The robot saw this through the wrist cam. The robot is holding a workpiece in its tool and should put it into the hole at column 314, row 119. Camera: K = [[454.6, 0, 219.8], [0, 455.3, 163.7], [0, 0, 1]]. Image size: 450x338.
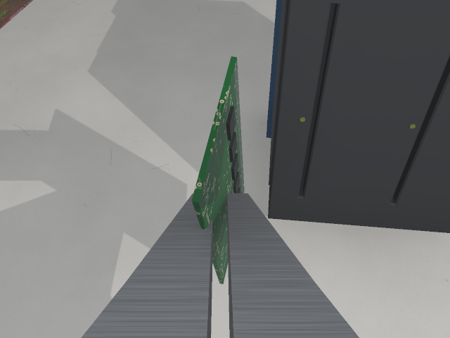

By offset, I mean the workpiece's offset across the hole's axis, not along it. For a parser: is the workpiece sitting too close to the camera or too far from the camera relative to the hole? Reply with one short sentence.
It is too close to the camera.
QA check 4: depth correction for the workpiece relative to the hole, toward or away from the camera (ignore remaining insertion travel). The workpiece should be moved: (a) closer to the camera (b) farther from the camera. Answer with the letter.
b
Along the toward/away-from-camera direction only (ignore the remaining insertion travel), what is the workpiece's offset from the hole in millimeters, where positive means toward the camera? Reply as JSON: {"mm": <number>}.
{"mm": 3.0}
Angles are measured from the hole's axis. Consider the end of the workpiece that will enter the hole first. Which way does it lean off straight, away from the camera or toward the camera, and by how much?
Toward the camera, 18°
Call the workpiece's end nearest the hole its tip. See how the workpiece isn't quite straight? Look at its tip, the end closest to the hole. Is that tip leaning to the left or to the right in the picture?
Right
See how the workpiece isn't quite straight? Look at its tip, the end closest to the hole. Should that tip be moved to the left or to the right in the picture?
Left
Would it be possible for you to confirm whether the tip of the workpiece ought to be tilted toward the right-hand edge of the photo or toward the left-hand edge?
It ought to be tilted toward the left-hand edge.
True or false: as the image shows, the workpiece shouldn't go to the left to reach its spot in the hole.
True
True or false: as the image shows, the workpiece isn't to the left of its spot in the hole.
False
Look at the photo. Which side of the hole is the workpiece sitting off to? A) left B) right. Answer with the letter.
A
